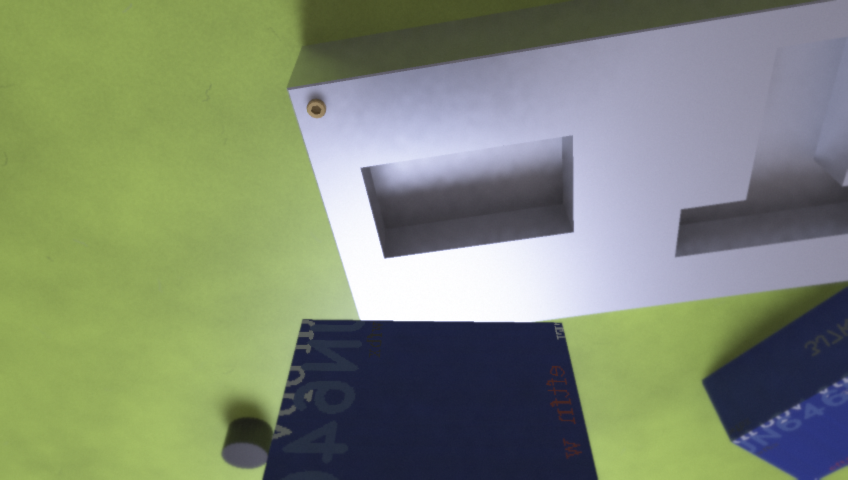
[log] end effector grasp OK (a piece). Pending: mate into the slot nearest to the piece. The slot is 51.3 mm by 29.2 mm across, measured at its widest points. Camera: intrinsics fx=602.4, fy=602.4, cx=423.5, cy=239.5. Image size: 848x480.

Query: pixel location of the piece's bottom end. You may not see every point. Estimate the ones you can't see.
(431, 366)
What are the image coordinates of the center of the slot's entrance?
(471, 201)
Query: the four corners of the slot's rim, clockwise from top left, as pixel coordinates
(360, 167), (573, 135), (573, 232), (383, 259)
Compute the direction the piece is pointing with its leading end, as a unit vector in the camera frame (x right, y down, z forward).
[0.02, -0.60, 0.80]
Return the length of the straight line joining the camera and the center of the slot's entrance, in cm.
15.4 cm
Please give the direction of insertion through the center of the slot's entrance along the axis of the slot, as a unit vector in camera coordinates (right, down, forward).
[-0.03, -0.61, 0.79]
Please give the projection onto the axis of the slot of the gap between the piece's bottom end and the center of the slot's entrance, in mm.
43.3 mm
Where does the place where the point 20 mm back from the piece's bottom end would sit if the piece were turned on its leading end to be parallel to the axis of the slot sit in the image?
(435, 451)
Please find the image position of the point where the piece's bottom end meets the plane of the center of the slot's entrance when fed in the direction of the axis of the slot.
(425, 239)
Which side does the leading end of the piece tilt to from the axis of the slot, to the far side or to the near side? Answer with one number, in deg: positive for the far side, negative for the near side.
0.9
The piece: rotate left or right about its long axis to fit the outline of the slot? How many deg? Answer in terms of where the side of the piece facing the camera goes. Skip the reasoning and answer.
Left, 9.0°
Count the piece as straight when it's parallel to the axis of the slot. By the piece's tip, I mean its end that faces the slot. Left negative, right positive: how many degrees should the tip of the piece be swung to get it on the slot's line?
-2.5°
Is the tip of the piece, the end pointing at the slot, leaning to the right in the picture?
Yes
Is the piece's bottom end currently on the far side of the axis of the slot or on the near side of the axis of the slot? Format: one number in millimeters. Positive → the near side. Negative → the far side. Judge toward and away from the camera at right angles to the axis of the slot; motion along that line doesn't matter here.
-10.7
